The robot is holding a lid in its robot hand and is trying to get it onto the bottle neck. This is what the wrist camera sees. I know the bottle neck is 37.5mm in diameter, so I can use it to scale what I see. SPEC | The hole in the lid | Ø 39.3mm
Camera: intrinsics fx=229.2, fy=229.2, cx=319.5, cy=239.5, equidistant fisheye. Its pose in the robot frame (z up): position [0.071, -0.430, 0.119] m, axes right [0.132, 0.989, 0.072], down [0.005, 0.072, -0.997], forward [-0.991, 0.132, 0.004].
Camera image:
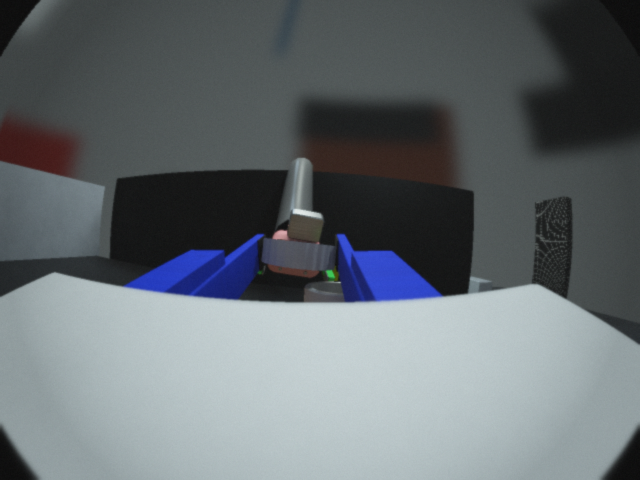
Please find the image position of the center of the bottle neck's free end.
(337, 287)
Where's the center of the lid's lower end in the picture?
(297, 264)
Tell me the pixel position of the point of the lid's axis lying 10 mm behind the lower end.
(299, 248)
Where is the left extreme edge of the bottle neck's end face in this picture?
(306, 285)
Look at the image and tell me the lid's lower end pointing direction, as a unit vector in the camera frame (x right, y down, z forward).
[-0.11, 0.99, -0.03]
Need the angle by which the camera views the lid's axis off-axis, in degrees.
85°
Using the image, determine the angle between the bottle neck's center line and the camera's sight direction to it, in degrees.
79°
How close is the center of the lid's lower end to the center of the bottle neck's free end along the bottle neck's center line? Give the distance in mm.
10.0 mm
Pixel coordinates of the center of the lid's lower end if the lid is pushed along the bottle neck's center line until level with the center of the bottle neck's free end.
(296, 280)
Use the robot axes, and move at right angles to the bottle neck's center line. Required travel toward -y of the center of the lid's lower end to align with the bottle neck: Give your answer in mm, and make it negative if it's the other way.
-22.7
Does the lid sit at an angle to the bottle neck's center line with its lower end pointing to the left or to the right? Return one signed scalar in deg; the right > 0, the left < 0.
-2
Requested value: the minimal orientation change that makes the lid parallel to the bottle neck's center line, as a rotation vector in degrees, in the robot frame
[3, 1, 0]
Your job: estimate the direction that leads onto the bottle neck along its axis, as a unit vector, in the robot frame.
[0.00, 0.00, -1.00]
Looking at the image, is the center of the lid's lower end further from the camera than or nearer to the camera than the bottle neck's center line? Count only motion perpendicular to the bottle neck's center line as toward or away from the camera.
Further
